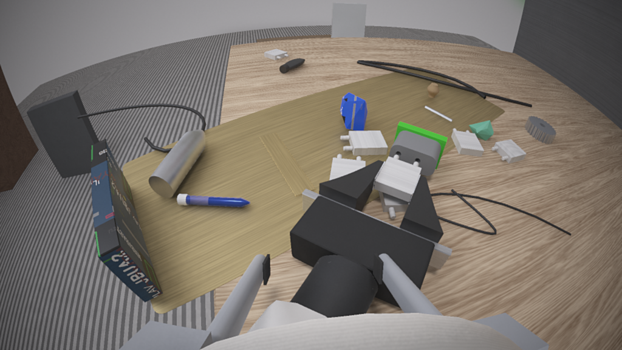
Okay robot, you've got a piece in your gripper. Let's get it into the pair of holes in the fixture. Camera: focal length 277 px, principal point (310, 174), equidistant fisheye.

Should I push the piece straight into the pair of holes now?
Yes. It's lined up and straight, so slide it straight in.
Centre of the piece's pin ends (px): (406, 160)
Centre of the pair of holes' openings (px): (408, 157)
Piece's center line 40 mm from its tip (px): (394, 186)
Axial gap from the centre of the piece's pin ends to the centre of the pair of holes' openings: 4.9 mm
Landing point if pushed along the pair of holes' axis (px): (407, 157)
